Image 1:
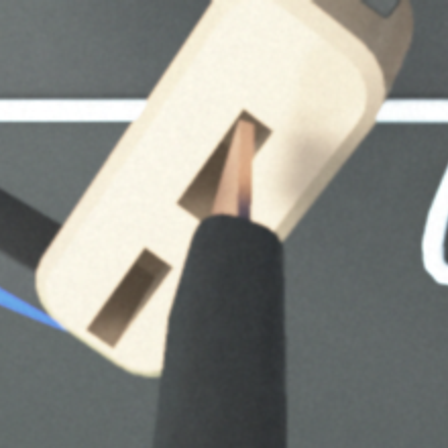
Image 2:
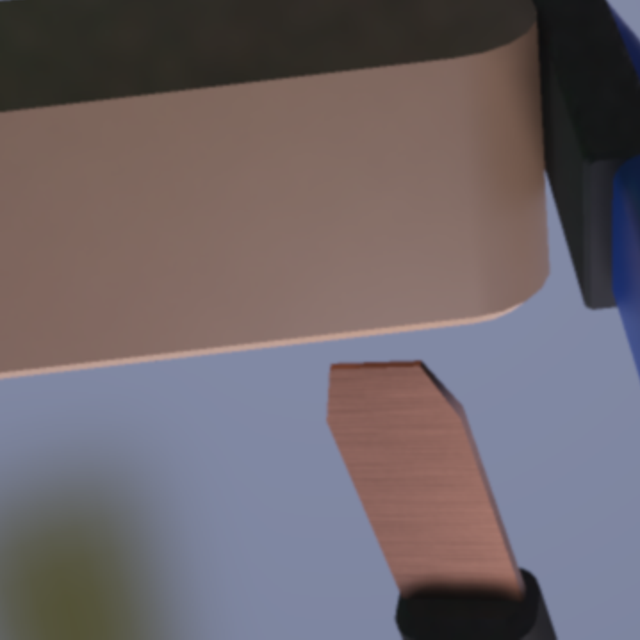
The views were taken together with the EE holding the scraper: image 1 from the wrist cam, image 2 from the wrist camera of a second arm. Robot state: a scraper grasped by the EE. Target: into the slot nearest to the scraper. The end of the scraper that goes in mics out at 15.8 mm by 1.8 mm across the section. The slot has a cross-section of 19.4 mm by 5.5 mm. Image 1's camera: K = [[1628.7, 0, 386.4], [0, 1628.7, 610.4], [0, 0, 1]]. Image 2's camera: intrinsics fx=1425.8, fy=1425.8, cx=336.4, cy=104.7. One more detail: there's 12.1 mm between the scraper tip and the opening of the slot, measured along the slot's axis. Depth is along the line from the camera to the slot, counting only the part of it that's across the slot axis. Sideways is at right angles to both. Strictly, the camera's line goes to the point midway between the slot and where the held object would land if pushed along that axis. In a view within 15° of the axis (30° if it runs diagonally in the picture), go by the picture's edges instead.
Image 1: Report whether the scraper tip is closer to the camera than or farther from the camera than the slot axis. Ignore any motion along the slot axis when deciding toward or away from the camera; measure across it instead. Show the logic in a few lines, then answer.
Image 1: tip at (231, 156), slot at (223, 168)
Image 2: tip at (375, 365), slot at (281, 278)
Let g be the gap along the axis, d the offset away from image 1's camera, and s the offset to the right in image 1
s ≈ 0.1 mm
In image 1 it looks -2.0 mm out along the axis: 0.47 g + 0.88 d = -2.0
In image 2 it looks 10.9 mm out along the axis: 0.84 g - 0.09 d - 0.53 s = 10.9
Solving: g = 12.1 mm, d = -8.7 mm
So: Closer

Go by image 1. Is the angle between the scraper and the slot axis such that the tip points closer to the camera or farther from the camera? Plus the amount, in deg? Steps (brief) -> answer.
Tip at (231, 156)
50 mm back along its center line: (223, 311)
If it were straight, that would be at (130, 332)
The difference has a component of 59.7 px closer to the camera
At about 7.29 px/mm, that's 59.7 / 7.29 = 8.2 mm
Its tail end leans asin(8.2 / 50) = 9° that way, so its tip points farther from the camera
So: 9° farther

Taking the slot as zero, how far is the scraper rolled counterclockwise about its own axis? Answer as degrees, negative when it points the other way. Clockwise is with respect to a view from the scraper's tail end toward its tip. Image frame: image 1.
17

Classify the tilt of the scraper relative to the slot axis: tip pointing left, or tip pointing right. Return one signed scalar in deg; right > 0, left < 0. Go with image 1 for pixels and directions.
-9

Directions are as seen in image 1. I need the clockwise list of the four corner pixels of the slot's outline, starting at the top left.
(243, 107), (274, 131), (204, 225), (175, 203)

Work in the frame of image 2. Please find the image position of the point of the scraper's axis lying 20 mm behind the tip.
(420, 481)

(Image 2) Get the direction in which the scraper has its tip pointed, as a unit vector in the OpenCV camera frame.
[-0.28, -0.78, -0.56]

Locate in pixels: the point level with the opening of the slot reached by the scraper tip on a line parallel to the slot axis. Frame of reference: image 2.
(363, 271)

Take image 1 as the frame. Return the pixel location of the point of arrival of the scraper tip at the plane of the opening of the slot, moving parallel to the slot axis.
(251, 122)
